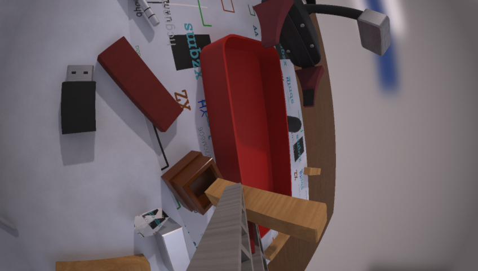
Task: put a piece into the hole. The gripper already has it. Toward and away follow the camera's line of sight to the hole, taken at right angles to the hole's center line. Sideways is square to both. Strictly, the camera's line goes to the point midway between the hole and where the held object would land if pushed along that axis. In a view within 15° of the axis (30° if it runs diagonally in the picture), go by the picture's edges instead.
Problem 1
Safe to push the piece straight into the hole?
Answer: Yes. It's lined up and straight, so guide it straight in.
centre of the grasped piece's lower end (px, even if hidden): (215, 191)
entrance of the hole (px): (207, 187)
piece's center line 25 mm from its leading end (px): (240, 200)
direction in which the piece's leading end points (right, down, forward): [-0.75, -0.03, 0.66]
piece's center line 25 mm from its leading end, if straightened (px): (240, 200)
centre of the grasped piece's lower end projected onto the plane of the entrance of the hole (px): (208, 189)
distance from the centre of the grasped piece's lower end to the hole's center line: 2.0 mm
